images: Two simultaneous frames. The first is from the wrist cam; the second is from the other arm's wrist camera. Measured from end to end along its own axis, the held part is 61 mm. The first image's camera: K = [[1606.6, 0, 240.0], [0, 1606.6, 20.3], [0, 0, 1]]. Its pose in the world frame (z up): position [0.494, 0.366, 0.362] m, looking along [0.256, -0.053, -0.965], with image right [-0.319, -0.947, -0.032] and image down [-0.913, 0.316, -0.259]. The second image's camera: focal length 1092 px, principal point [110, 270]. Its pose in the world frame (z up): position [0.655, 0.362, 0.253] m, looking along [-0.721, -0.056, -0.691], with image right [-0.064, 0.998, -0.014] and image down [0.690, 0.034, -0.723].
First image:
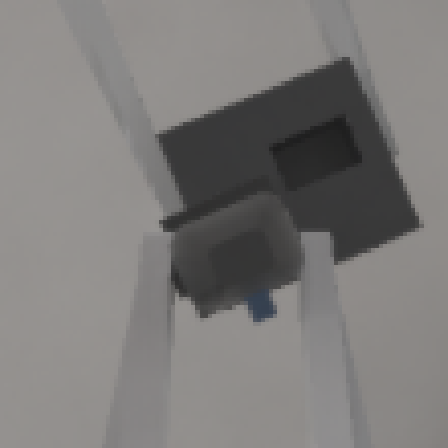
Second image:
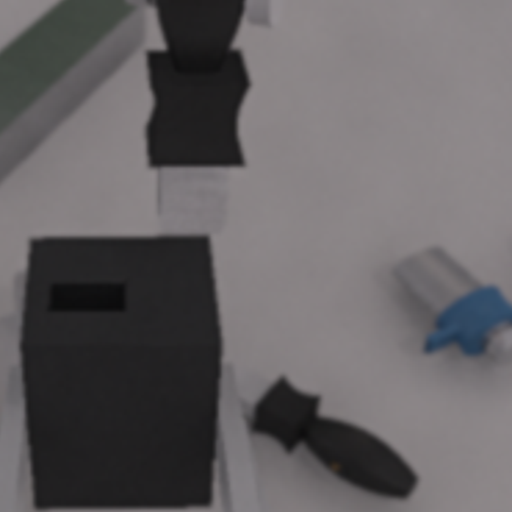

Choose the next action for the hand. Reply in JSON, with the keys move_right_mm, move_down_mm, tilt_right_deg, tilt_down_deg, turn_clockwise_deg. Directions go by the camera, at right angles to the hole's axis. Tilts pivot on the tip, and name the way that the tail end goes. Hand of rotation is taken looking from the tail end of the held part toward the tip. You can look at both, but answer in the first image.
{"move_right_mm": 12.7, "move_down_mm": -12.9, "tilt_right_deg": -1, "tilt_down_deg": -4, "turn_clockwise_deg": 1}
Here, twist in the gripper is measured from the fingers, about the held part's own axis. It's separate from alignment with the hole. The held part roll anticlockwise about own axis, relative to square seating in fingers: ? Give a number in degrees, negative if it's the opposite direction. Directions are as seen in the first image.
23
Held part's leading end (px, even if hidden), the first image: [229, 240]
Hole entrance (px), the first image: [316, 153]
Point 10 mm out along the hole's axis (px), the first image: [320, 146]
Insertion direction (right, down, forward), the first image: [0.00, 0.18, 0.98]
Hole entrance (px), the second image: [87, 295]
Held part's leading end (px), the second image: [190, 226]
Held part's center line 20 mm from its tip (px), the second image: [195, 112]
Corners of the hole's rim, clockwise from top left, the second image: [50, 281], [124, 280], [124, 310], [48, 311]
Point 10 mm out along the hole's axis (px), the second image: [85, 245]
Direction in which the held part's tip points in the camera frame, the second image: [0.01, 0.83, 0.56]
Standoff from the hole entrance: 8.1 mm
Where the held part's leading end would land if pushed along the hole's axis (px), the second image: [189, 266]
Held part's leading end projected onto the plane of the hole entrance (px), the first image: [229, 242]
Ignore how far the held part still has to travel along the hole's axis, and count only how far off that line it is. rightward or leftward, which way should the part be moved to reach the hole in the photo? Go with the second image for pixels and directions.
leftward
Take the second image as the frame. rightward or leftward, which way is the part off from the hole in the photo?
rightward
